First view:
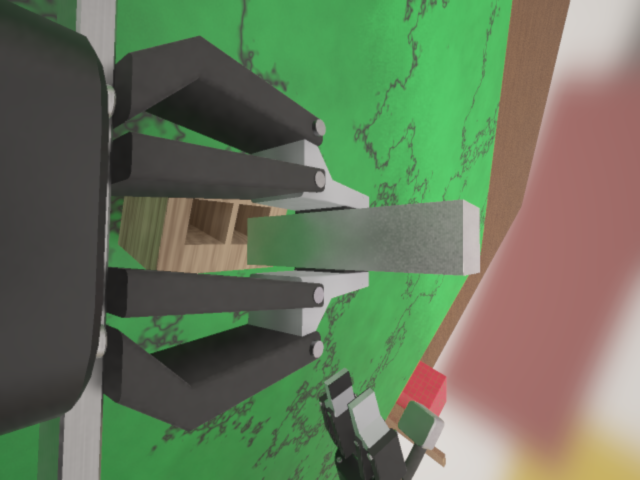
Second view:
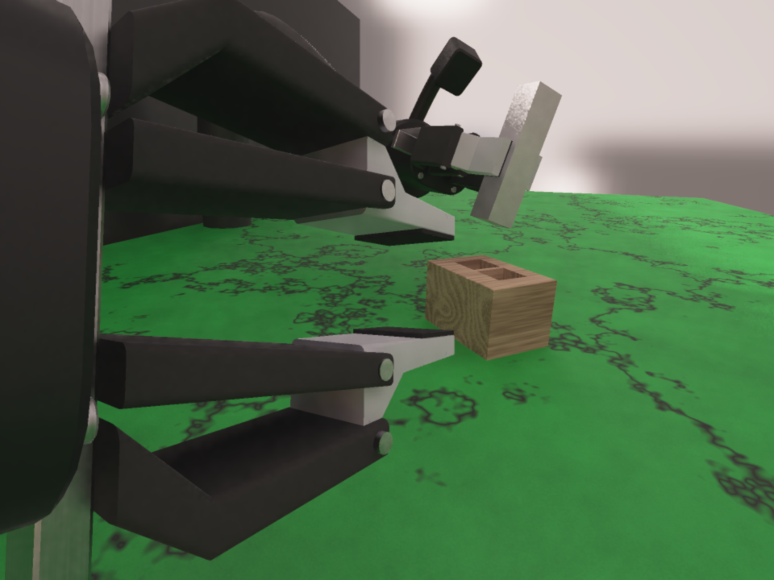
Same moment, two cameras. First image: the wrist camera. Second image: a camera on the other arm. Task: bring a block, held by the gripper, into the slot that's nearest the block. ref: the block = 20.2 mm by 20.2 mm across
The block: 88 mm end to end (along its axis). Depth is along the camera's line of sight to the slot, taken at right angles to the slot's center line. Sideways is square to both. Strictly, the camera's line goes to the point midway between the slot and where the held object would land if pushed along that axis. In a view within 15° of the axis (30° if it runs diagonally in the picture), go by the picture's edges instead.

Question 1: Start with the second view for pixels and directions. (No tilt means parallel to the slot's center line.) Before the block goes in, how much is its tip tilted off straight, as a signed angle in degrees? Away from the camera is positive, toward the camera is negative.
-13°

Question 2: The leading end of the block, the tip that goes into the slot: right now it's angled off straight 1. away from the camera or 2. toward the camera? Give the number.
2

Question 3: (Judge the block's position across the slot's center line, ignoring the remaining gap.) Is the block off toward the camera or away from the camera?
toward the camera

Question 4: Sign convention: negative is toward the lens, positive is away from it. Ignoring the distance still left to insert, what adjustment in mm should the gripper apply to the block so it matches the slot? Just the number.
6.4

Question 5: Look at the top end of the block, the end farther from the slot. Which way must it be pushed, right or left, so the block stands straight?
Left

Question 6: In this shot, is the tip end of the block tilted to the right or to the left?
It's tilted to the left.

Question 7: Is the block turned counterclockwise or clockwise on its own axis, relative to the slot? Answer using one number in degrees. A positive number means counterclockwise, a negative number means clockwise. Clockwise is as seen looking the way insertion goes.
-2

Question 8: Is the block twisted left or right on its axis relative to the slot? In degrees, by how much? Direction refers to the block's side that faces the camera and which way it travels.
2° left

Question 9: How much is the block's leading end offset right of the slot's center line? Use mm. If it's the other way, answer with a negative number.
6.3

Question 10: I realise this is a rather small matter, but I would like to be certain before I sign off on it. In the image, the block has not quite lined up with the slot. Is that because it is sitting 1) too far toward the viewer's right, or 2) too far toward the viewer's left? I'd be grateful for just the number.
1
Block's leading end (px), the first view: (264, 242)
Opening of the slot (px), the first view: (210, 223)
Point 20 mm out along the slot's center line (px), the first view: (233, 236)
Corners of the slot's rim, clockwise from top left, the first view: (193, 198), (233, 203), (225, 244), (184, 244)
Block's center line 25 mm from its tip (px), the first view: (306, 241)
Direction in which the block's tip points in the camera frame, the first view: [-0.79, 0.01, 0.61]
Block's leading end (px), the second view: (490, 222)
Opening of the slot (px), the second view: (476, 264)
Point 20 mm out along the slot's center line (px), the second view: (479, 236)
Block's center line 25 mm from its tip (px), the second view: (503, 185)
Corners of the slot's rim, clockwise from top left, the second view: (454, 262), (480, 259), (500, 266), (473, 269)
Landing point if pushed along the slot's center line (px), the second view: (486, 267)
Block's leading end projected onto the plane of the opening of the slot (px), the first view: (225, 222)
